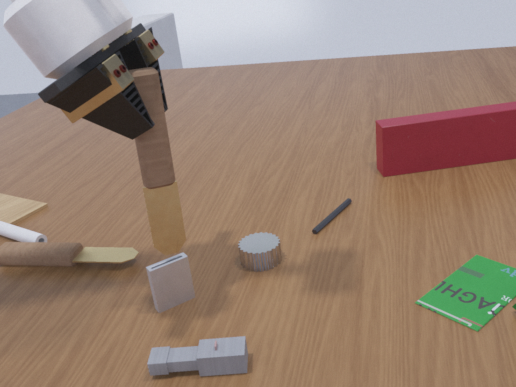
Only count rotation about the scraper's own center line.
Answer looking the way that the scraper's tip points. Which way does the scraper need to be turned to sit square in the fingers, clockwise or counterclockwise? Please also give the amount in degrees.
Clockwise, 28°
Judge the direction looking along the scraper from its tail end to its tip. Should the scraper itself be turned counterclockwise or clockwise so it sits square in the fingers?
Clockwise
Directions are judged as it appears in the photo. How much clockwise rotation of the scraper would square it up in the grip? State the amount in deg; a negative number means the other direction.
+28
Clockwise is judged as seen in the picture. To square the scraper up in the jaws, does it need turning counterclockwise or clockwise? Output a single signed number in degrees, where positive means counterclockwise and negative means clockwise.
-28
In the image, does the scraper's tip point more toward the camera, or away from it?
Away
